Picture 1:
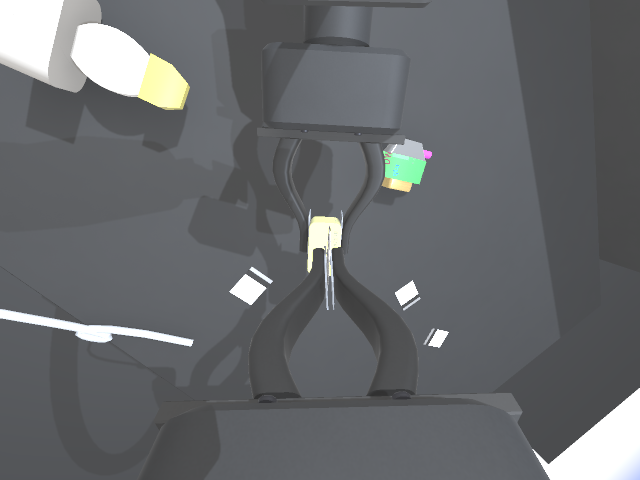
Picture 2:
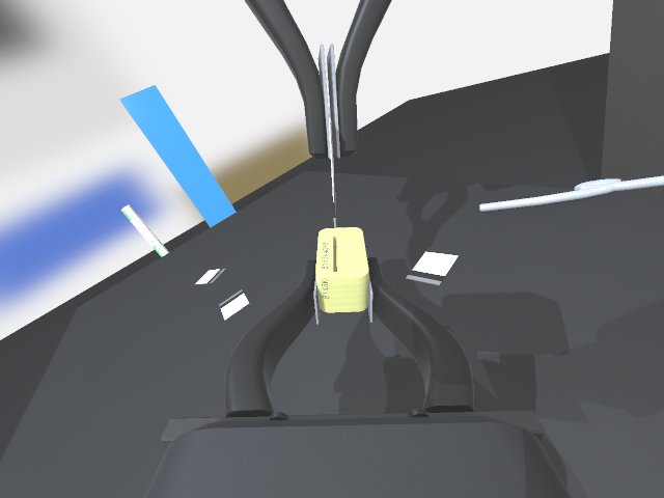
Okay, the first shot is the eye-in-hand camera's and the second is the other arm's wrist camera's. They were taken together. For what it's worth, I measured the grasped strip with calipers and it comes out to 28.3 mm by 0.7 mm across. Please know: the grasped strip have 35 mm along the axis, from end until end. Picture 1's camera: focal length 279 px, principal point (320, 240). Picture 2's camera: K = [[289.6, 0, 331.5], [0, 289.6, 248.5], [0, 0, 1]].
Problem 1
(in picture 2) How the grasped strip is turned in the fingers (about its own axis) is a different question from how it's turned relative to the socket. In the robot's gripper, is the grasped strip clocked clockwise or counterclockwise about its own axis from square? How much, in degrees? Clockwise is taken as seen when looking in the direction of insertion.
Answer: 6 degrees clockwise
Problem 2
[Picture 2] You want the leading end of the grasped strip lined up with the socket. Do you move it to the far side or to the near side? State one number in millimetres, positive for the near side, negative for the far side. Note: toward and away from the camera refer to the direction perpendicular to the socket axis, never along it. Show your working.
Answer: Picture 2: leading end at (334, 209), socket at (335, 252)
Picture 1: leading end at (328, 247), socket at (328, 247)
Let g be the gap along the axis, d the offset away from picture 2's camera, and s the offset to the right in picture 2
s ≈ 0.9 mm
In picture 2 it looks 17.0 mm out along the axis: 0.81 g + 0.58 d = 17.0
In picture 1 it looks -0.2 mm out along the axis: 0.31 g + 0.95 d - 0.08 s = -0.2
Solving: g = 27.5 mm, d = -9.1 mm
Final answer: -9.1
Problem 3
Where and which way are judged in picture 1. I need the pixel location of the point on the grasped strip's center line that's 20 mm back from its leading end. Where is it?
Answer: (328, 258)
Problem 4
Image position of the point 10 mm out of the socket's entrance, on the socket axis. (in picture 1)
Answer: (328, 252)
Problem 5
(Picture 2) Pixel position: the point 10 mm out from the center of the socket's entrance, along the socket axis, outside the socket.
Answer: (334, 234)
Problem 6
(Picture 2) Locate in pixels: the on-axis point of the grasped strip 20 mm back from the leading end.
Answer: (332, 159)
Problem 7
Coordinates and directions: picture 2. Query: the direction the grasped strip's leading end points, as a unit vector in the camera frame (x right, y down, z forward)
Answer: [0.05, 0.82, 0.57]
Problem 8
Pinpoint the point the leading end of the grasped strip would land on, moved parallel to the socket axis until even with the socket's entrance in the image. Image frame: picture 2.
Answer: (337, 263)
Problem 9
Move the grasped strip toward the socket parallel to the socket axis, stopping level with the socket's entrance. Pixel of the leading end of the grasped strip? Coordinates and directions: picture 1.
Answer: (327, 235)
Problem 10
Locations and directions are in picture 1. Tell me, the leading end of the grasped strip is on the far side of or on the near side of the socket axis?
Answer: Near side
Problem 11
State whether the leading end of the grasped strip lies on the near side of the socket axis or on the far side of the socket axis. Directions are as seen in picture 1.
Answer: Near side
